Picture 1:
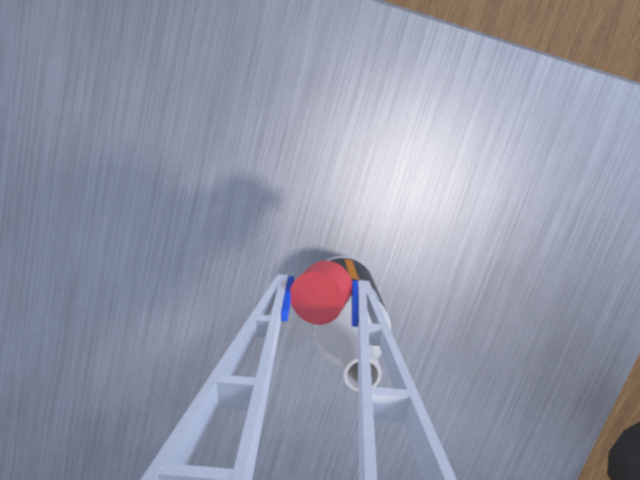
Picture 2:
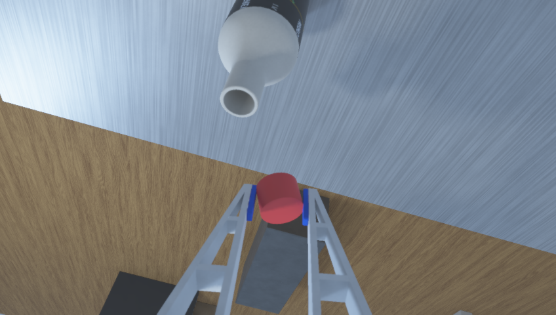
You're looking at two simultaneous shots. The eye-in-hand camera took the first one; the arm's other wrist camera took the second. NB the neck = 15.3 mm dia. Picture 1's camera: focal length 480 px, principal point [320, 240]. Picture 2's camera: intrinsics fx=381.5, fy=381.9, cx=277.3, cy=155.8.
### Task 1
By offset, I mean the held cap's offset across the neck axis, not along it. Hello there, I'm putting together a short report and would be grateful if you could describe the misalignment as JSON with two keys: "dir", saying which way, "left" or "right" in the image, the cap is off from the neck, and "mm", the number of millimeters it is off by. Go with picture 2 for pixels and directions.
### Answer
{"dir": "right", "mm": 24}
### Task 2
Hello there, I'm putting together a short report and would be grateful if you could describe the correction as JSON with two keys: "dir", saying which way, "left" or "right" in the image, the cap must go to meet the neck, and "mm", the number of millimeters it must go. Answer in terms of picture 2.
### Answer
{"dir": "left", "mm": 24}
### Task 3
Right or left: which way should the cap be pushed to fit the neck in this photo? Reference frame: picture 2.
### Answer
It should be pushed to the left.
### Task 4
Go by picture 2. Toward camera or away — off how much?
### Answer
36 mm away from the camera.
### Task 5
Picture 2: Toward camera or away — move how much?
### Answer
36 mm toward the camera.
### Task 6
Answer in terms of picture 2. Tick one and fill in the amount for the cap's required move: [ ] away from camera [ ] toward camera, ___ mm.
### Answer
Toward camera, 36 mm
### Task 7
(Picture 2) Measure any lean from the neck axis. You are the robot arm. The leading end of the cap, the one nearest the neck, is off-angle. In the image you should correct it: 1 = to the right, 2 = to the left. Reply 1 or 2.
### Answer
1
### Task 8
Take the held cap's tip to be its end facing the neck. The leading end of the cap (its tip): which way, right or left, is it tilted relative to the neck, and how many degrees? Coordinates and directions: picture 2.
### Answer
Left, 18°
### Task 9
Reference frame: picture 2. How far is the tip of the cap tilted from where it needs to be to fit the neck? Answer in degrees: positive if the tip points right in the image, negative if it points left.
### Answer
-18°
